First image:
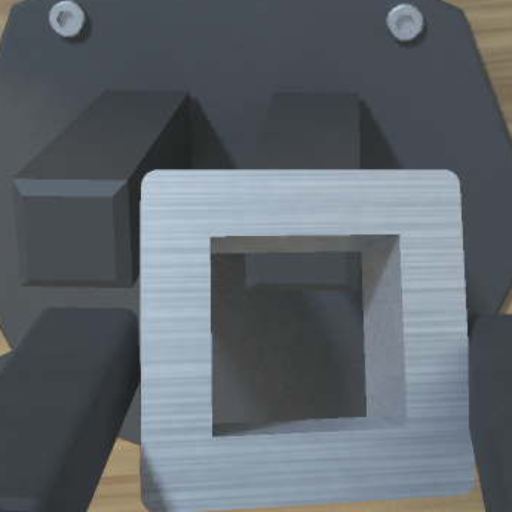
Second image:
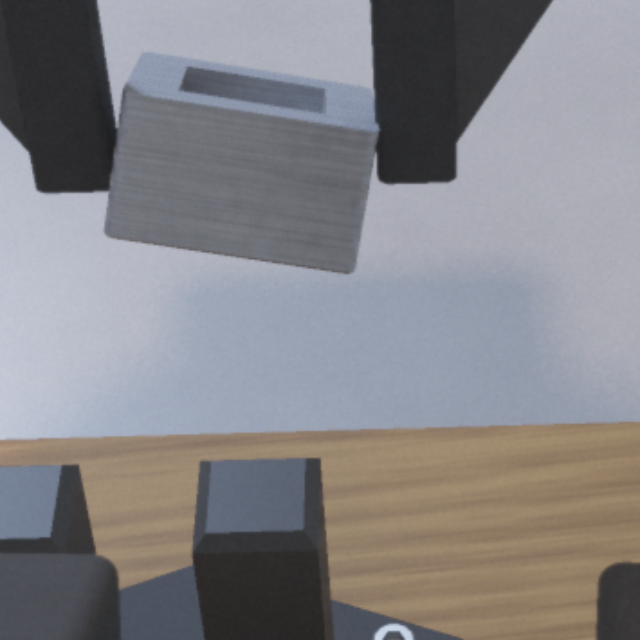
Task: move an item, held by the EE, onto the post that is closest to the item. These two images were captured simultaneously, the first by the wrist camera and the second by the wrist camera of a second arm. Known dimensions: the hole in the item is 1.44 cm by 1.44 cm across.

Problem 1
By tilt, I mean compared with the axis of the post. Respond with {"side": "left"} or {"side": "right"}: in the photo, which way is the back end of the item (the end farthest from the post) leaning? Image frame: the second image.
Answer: {"side": "right"}

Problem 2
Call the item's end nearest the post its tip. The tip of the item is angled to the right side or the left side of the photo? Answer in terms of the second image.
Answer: It is angled to the left side.

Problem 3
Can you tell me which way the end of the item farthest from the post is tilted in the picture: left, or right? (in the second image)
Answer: Right

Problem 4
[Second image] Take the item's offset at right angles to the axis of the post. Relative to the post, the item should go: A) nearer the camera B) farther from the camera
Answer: A

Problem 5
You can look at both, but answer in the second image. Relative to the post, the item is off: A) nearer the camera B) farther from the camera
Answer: B

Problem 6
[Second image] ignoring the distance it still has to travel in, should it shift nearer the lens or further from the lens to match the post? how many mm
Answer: nearer the lens, 5 mm

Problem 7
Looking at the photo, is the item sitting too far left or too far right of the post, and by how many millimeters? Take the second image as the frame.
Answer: Too far right, 1 mm

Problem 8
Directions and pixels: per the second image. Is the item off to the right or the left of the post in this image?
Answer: The right

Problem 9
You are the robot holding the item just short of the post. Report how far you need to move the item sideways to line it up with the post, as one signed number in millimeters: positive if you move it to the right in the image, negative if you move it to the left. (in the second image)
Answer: -1 mm

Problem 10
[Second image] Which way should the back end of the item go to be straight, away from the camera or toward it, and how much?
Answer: Toward the camera, 25 degrees.
